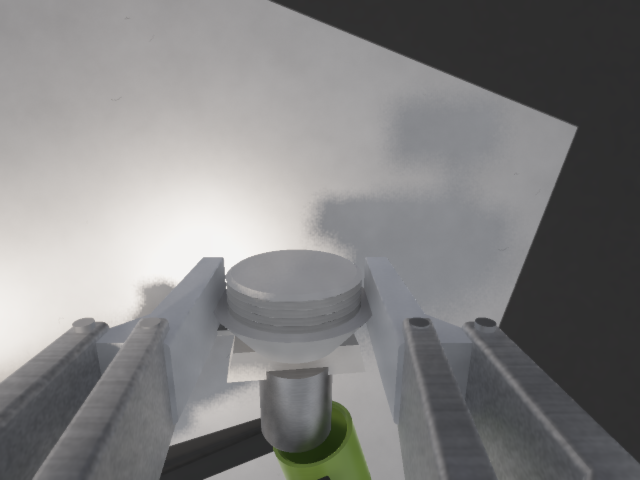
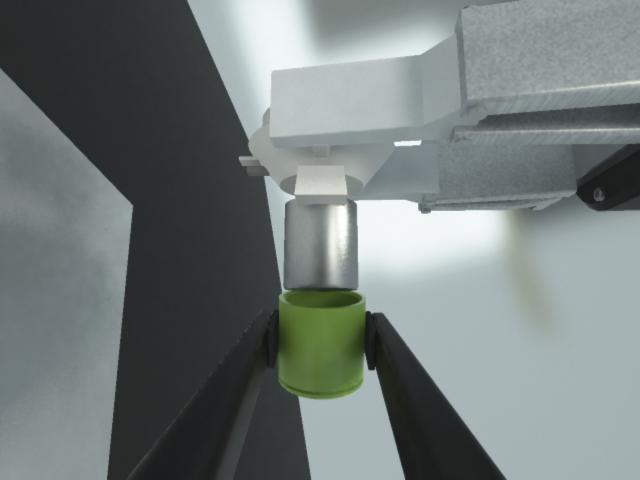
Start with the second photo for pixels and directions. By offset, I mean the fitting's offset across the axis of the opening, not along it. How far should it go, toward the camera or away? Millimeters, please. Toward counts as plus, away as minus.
-5.0 mm

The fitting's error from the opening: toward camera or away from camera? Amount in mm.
Toward camera, 5.0 mm.

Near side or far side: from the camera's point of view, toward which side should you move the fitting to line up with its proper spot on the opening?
Far side

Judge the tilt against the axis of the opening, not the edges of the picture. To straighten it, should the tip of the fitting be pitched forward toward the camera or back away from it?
The tip should be pitched back away from the camera.

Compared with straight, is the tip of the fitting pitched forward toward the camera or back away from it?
The tip is pitched forward toward the camera.

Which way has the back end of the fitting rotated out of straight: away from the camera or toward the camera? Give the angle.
Away from the camera, 17°

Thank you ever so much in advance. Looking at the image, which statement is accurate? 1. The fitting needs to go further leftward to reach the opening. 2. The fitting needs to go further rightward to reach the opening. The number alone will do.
2

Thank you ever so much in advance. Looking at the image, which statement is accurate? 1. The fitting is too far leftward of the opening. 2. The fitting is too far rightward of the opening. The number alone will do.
1

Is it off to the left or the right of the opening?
left
